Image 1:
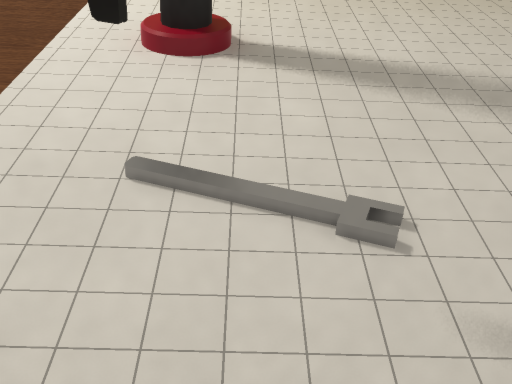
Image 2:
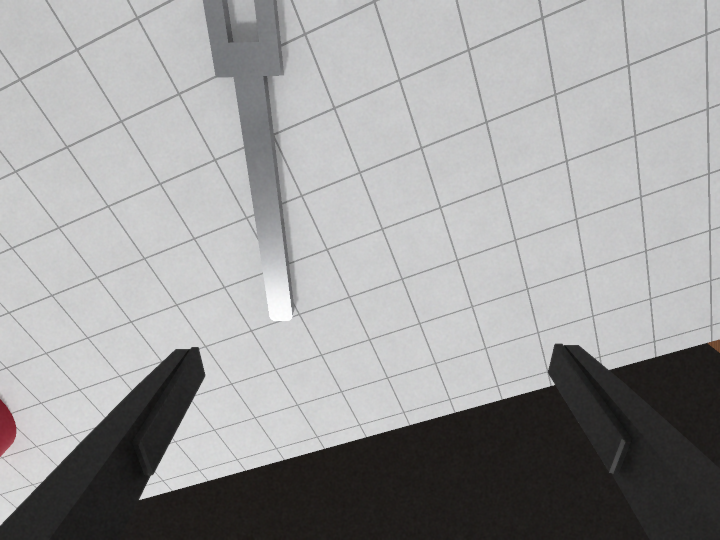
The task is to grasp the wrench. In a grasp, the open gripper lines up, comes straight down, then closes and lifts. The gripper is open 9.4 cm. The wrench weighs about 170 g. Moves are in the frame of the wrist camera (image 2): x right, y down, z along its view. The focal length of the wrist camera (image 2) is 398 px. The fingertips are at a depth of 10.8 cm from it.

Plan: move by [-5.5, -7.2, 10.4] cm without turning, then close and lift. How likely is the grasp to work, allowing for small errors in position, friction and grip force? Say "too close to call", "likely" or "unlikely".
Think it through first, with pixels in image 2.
Open fingertips: [176, 181] and [352, 178]
Their height above the table: 0.2 cm
Way in: clear.
The fingers overlap it by 0.6 cm from their tips.
Width at the pads: 1.3 cm
Once gripped, the pads press on it head-on.
Weight: about 170 g
Center of mass: [263, 169], 0.6 cm horizontally from the middle of where it's gripped
The pads can hold that.
Answer: likely

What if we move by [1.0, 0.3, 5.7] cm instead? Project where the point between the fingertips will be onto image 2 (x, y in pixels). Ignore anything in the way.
[393, 335]

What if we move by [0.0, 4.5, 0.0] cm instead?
[375, 527]

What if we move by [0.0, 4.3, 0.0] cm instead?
[373, 517]

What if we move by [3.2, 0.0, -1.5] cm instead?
[514, 373]
